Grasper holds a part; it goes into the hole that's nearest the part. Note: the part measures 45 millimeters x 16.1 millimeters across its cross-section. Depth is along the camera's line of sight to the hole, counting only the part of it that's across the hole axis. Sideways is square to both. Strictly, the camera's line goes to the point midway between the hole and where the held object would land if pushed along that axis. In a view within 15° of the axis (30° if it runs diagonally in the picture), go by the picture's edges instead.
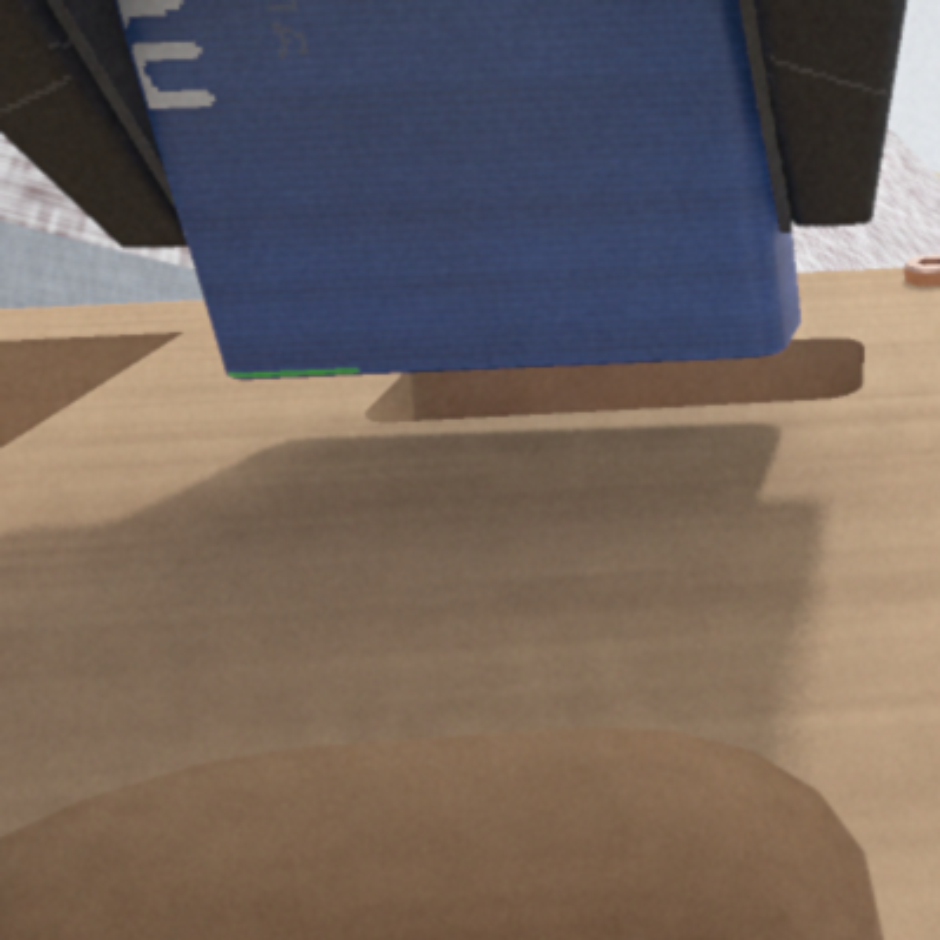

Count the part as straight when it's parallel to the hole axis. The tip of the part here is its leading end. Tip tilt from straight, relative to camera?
7° toward the camera.
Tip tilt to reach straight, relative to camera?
7° away from the camera.
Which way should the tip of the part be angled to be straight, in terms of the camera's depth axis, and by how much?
Away from the camera, 7°
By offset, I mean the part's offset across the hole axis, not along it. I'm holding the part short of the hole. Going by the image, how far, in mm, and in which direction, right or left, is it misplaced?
7.8 mm, left
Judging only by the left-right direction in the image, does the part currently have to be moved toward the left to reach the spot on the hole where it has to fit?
No
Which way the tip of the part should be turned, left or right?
It should be turned to the right.
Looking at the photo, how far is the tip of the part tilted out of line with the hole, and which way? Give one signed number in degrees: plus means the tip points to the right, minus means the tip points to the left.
-2°
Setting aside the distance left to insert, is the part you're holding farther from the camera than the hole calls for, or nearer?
Nearer
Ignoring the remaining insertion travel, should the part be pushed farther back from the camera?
Yes.
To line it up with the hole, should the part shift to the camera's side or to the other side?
the other side
